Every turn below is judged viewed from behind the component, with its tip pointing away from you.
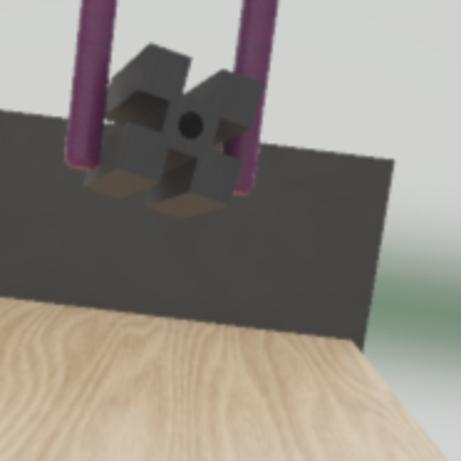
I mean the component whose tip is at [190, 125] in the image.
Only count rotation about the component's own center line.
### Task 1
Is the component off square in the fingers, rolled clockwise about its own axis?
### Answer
no
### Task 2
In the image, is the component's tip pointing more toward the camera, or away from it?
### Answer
toward
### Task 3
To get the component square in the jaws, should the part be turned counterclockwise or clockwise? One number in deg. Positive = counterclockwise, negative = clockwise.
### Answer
-9
